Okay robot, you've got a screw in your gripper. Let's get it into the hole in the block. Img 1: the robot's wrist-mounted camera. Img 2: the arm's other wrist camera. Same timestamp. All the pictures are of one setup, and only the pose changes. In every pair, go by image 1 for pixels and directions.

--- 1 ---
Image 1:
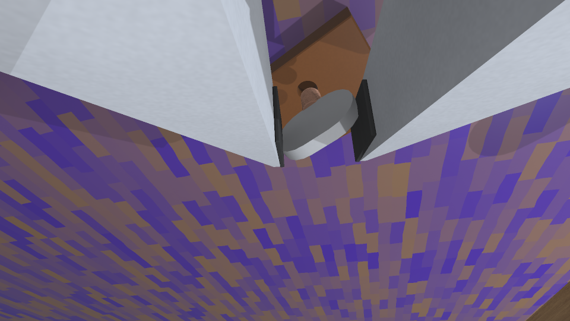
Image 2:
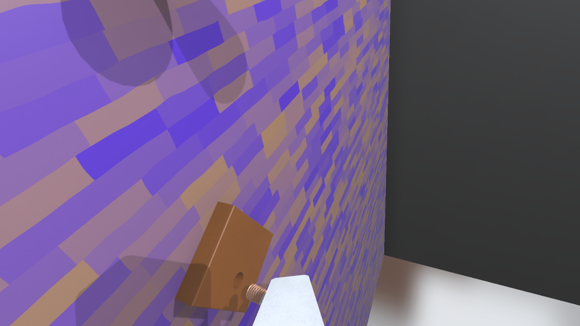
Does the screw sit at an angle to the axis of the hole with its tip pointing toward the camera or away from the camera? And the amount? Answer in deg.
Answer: 6 degrees away
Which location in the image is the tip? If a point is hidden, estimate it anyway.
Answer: (310, 96)
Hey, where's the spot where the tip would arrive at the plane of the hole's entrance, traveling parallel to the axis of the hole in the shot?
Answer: (309, 82)

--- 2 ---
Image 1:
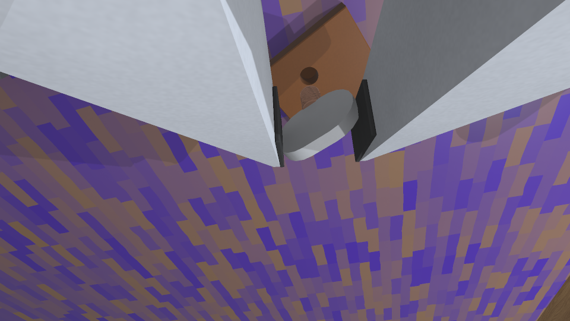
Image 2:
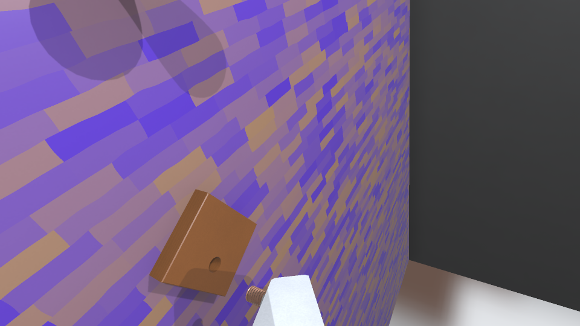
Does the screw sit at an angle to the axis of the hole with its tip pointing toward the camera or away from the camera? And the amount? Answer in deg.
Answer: 3 degrees toward
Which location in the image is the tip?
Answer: (310, 94)
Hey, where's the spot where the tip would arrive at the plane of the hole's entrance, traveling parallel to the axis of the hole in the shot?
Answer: (304, 67)

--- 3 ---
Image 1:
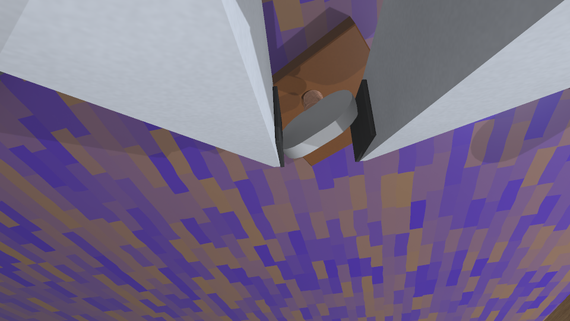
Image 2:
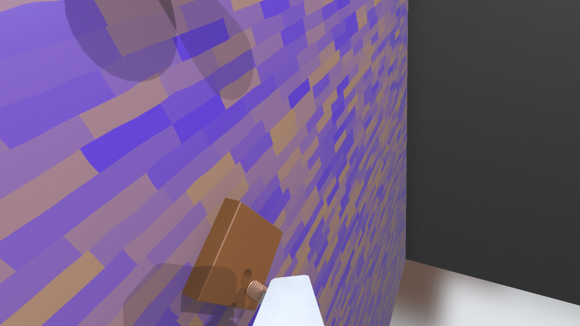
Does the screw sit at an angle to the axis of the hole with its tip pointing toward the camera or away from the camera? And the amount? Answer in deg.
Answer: 7 degrees away
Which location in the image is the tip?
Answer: (313, 99)
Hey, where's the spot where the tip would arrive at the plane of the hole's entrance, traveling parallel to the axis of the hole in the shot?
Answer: (311, 91)
